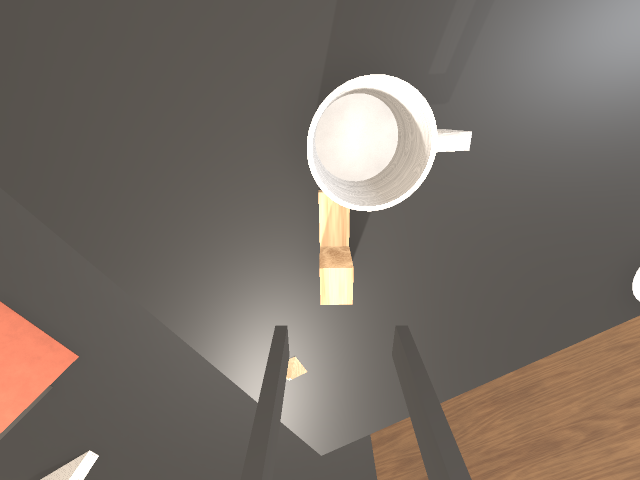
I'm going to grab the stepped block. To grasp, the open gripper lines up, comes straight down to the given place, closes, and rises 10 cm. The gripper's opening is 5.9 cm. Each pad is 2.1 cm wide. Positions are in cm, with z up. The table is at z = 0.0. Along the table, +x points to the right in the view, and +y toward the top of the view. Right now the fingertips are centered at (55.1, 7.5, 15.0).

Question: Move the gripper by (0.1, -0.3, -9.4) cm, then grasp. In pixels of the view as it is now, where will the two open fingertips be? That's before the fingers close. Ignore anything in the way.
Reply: (301, 265) and (368, 264)

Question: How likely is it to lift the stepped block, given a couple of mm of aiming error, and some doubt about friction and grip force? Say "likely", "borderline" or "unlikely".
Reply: borderline

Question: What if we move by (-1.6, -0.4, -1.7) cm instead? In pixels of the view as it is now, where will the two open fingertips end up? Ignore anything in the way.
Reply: (265, 324) and (359, 324)

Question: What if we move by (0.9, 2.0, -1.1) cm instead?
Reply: (304, 298) and (406, 298)
